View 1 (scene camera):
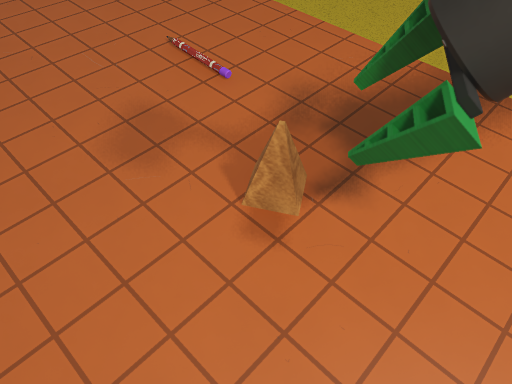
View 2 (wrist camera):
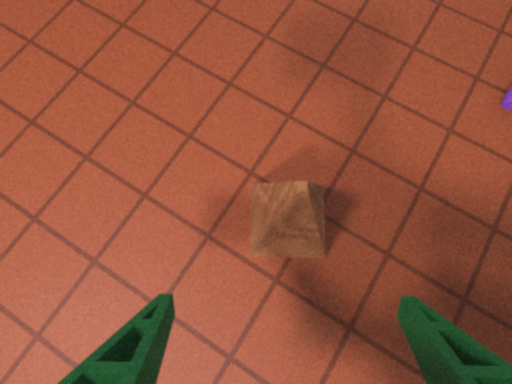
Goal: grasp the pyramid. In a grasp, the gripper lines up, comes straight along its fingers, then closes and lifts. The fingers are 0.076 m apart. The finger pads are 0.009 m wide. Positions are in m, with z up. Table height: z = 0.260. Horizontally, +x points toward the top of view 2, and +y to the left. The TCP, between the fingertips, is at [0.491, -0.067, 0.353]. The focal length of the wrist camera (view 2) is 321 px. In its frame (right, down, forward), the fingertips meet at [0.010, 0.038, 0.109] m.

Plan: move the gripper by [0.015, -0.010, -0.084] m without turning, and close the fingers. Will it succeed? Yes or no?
No
